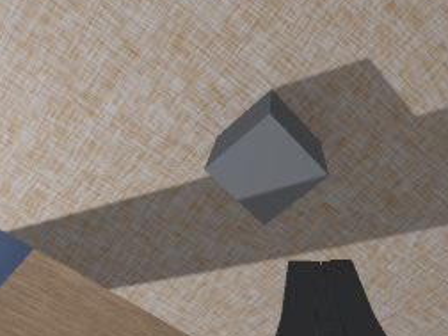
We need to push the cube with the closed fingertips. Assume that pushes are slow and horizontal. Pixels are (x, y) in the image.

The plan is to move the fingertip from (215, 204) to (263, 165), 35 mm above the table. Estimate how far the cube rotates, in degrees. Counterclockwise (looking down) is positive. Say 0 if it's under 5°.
0
